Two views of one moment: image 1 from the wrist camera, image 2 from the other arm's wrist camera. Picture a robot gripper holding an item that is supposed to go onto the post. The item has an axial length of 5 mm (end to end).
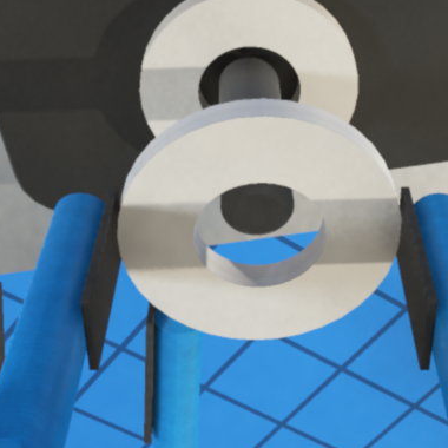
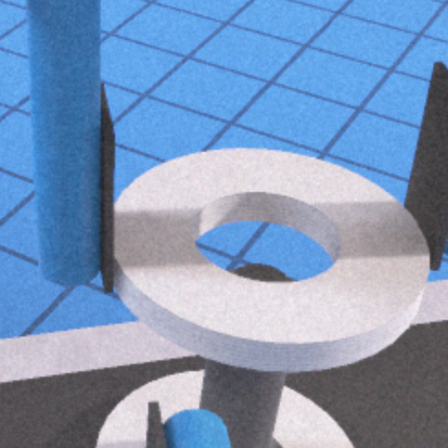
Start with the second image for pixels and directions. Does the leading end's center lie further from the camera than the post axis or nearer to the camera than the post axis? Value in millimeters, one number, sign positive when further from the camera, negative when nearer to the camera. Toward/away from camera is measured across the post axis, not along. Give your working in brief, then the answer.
The second image: leading end at (261,264), post at (261,281)
The first image: leading end at (258,215), post at (258,214)
Let g be the gap along the axis, d the offset away from the second image's camera, and s the offset to the right in the second image
s ≈ -0.3 mm
In the second image it looks 2.0 mm out along the axis: 0.78 g + 0.63 d = 2.0
In the first image it looks 0.2 mm out along the axis: 0.62 g - 0.73 d + 0.29 s = 0.2
Solving: g = 1.7 mm, d = 1.1 mm
Answer: 1.1
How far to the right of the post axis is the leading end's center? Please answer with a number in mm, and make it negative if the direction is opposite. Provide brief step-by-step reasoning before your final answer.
Leading end at (261,264), post at (261,281)
Gap along the axis ≈ 1.7 mm
Pushed straight on, it lands at (259,275)
Its miss has a component of 2.7 px to the left
Scale that way ≈ 8.31 px/mm
Offset = 2.7 / 8.31 = 0.3 mm
Answer: -0.3
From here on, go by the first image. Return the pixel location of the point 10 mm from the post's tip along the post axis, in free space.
(261,262)
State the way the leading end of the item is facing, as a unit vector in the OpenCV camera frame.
[-0.04, -0.50, 0.87]
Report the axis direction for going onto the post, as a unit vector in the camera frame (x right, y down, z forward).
[-0.04, -0.50, 0.87]
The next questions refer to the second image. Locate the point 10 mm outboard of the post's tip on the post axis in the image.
(273,215)
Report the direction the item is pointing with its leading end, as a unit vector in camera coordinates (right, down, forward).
[0.00, 0.77, 0.64]
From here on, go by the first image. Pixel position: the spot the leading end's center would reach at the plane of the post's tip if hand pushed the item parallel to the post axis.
(258,207)
